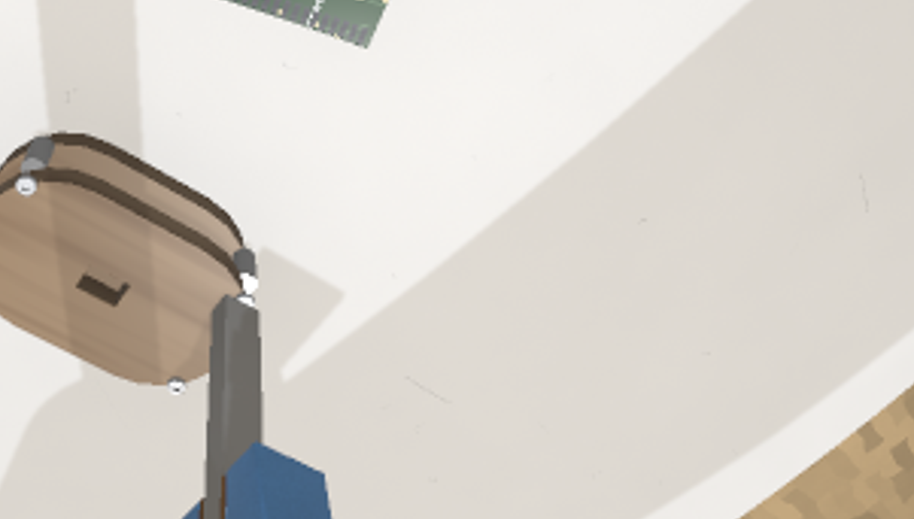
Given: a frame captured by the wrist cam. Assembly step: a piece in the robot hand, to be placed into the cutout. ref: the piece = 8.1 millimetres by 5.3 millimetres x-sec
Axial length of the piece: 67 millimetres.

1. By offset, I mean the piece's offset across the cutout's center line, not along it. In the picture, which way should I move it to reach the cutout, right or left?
left
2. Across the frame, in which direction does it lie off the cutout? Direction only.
right
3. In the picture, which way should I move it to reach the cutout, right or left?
left
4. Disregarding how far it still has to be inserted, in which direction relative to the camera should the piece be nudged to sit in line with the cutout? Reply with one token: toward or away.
toward
